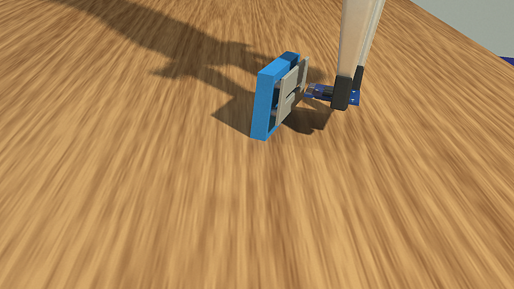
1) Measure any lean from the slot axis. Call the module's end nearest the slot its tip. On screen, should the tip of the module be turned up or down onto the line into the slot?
up
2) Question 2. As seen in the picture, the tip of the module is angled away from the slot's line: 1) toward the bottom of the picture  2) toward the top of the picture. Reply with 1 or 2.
1
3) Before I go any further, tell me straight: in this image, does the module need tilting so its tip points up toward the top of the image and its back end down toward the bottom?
Yes
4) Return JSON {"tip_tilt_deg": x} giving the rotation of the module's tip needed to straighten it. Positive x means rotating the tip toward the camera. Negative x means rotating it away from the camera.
{"tip_tilt_deg": -6.5}
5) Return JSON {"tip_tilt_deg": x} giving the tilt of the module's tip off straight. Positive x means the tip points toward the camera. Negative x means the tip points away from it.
{"tip_tilt_deg": 6.5}
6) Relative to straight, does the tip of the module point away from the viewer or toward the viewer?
toward
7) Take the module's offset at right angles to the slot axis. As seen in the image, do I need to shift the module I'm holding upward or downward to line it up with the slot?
downward
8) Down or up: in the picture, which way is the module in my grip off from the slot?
up
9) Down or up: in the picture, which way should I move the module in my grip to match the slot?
down
